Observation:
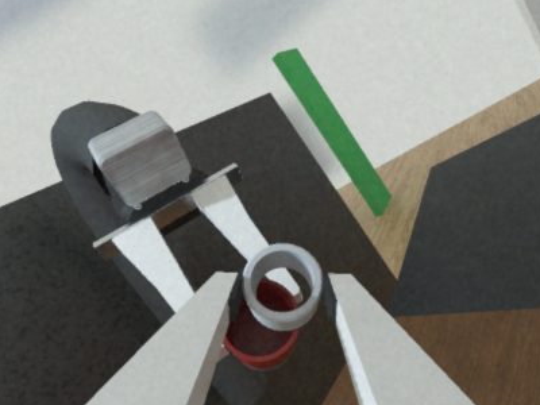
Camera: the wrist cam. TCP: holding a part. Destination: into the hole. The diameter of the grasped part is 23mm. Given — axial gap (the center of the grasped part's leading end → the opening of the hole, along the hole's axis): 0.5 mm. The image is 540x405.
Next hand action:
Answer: Move the part 7.9 mm left and 7.3 mm toward the bottom of the picture. Then push it straight in.

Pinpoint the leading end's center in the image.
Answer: (283, 294)

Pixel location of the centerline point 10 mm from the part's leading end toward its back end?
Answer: (282, 285)

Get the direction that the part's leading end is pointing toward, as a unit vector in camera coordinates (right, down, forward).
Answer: [0.04, 0.41, 0.91]

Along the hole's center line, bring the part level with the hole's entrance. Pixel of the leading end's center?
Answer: (283, 294)
